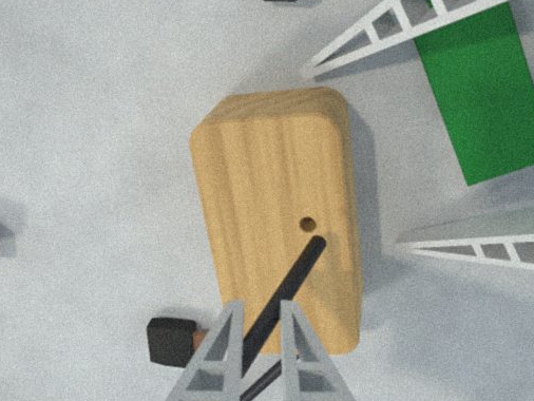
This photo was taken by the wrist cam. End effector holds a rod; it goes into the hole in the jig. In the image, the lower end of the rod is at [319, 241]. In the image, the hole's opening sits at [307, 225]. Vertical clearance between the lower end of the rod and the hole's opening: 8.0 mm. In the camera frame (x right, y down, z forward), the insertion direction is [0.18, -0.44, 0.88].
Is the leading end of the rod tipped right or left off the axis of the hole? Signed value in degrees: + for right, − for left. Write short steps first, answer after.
Leading end at [319, 241]
30 mm back along its center line: [274, 309]
If it were straight, that would be at [305, 302]
The difference has a component of 28.1 px left
At about 4.15 px/mm, that's 28.1 / 4.15 = 6.8 mm
Its back end leans asin(6.8 / 30) = 13° that way, so its leading end points right
Answer: 13

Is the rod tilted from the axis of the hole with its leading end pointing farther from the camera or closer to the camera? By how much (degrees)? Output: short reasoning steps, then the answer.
Leading end at [319, 241]
30 mm back along its center line: [274, 309]
If it were straight, that would be at [305, 302]
The difference has a component of 17.0 px farther from the camera
At about 3.35 px/mm, that's 17.0 / 3.35 = 5.1 mm
Its back end leans asin(5.1 / 30) = 10° that way, so its leading end points closer to the camera
Answer: 10 degrees closer

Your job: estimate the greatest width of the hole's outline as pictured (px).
17

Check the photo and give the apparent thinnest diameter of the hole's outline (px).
15

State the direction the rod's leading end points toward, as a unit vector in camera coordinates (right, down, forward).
[0.42, -0.51, 0.75]

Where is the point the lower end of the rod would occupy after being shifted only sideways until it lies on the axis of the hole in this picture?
[304, 238]

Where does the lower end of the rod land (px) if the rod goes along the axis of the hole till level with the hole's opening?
[322, 227]
